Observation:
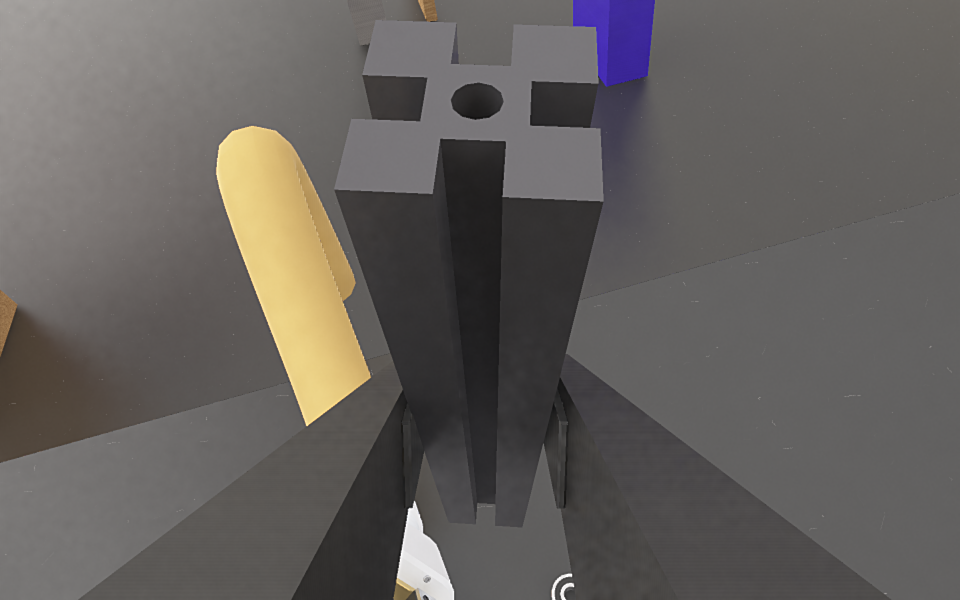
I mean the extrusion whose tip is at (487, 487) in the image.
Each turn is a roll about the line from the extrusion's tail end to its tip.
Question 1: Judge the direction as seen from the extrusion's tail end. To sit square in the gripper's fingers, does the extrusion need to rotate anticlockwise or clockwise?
Anticlockwise
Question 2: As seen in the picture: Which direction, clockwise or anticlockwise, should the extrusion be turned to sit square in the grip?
Anticlockwise
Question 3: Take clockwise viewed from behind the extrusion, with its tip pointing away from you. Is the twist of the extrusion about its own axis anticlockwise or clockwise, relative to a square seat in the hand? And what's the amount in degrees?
Clockwise, 4°
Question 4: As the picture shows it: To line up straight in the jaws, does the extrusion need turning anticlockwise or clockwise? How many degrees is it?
Anticlockwise, 4°
